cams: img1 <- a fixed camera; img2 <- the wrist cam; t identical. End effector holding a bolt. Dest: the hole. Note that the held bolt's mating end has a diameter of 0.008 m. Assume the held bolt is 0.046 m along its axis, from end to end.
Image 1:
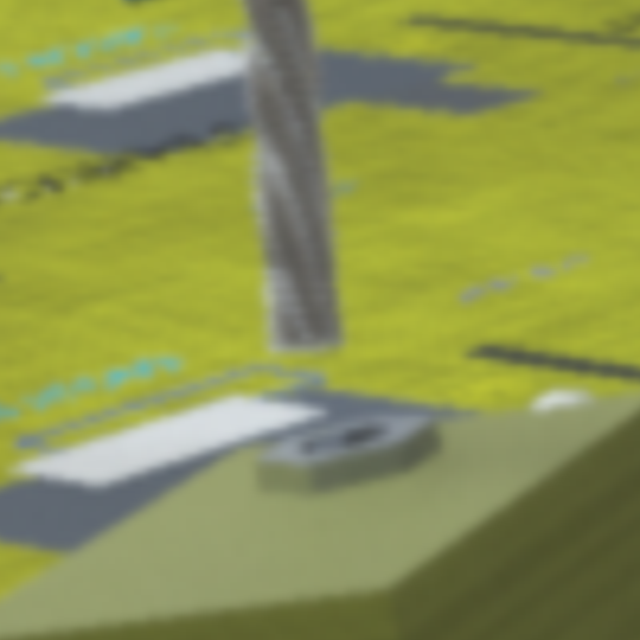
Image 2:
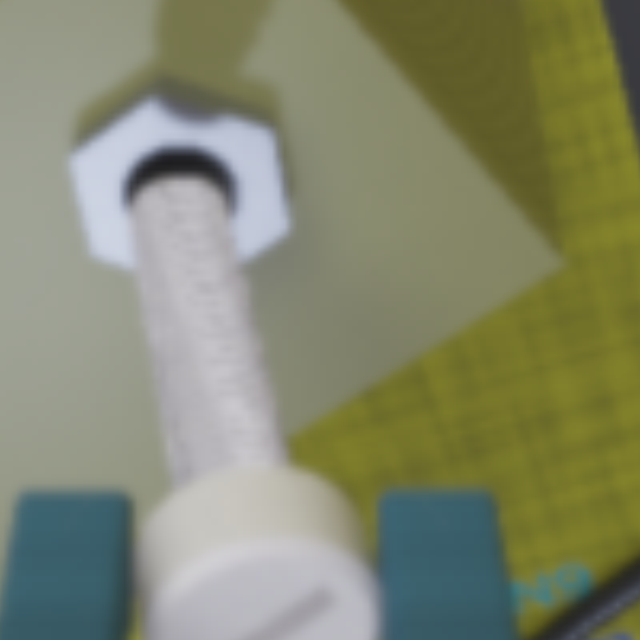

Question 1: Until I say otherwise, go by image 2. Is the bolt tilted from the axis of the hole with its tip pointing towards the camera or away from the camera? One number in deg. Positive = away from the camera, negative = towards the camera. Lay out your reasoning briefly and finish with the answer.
If it were straight, the bolt would be seen about 34° from end-on
It's seen about 34° from end-on
Its back end leans 34 - 34 = 0°
Answer: 0
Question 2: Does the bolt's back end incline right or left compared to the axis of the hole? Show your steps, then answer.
Tip at [178, 219]
30 mm back along its center line: [231, 470]
If it were straight, that would be at [167, 470]
The difference has a component of 63.4 px right
At about 14.99 px/mm, that's 63.4 / 14.99 = 4.2 mm
Its back end leans asin(4.2 / 30) = 8° that way, so its tip points left
Answer: Right
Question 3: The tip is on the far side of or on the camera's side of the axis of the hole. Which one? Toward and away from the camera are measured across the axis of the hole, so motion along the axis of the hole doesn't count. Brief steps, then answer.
Image 2: tip at [178, 219], hole at [180, 195]
Image 1: tip at [307, 347], hole at [344, 439]
Let g be the gap along the axis, d the offset away from image 2's camera, and s the offset to the right in image 2
s ≈ -0.1 mm
In image 2 it looks 1.8 mm out along the axis: 0.55 g + 0.84 d = 1.8
In image 1 it looks 9.5 mm out along the axis: 0.98 g - 0.16 d + 0.07 s = 9.5
Solving: g = 9.1 mm, d = -3.8 mm
Answer: Camera's side
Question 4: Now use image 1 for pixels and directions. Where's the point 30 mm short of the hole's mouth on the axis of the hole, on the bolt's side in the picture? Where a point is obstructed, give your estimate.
[277, 142]
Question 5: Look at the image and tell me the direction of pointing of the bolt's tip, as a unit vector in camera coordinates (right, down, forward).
[0.08, 0.99, 0.13]
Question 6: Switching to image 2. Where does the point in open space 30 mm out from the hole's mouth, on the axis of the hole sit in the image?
[171, 429]
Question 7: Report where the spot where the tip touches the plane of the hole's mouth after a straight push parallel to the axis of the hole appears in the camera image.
[181, 154]
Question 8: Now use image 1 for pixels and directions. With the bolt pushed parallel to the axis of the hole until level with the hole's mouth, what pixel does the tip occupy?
[327, 436]
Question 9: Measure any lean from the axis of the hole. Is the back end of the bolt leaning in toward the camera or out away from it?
away
